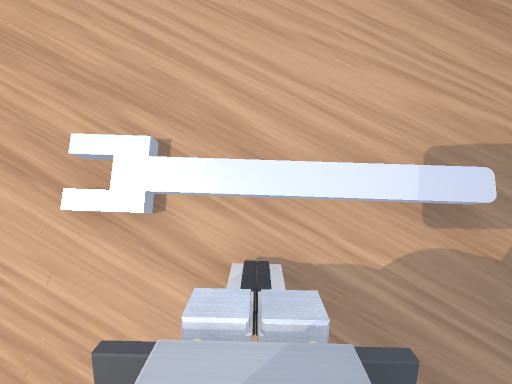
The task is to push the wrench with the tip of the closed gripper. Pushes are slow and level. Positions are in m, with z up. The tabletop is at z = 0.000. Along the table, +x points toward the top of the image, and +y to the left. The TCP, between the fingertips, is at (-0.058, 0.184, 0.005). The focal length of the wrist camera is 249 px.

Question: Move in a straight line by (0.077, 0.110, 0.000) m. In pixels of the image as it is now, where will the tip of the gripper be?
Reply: (58, 137)

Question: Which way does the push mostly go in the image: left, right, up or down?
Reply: left

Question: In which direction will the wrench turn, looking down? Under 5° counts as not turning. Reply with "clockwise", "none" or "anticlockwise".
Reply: clockwise
